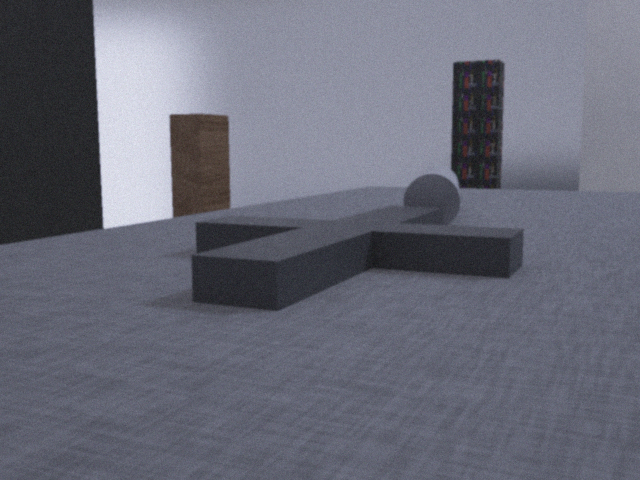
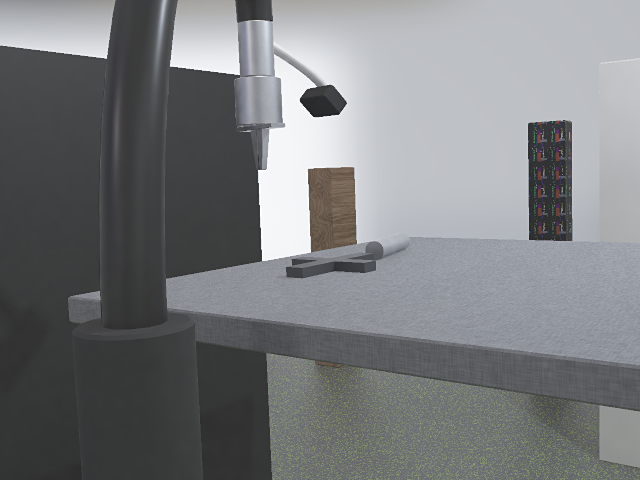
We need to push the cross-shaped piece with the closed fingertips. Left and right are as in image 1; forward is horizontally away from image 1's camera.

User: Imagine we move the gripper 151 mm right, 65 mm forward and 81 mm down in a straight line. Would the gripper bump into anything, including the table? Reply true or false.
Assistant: false
